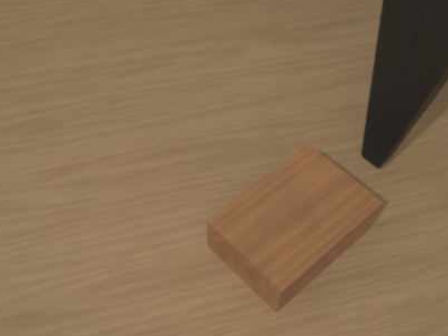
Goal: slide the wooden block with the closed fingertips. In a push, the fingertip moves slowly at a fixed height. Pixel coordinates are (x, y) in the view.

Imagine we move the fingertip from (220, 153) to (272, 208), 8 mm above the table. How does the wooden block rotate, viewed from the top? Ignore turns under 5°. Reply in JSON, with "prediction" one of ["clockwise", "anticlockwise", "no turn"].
{"prediction": "no turn"}
